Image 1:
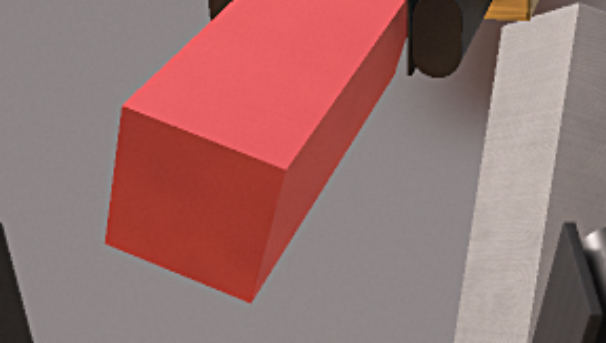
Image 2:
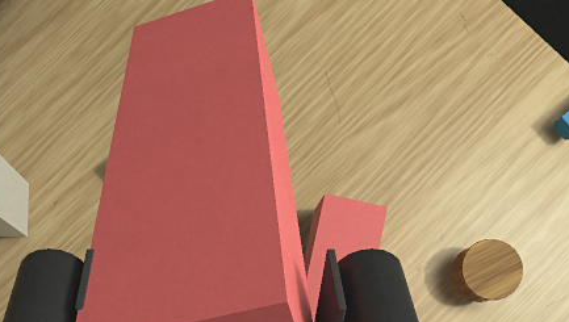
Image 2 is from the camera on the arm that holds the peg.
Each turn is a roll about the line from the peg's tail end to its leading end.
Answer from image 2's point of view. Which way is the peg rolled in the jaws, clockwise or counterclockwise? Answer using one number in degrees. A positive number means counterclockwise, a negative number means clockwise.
17.6
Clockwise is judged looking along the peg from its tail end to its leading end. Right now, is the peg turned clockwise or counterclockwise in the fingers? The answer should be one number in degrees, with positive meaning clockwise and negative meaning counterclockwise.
-17.6
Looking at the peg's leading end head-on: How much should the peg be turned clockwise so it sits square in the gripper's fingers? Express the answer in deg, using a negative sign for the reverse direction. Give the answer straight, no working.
-17.6
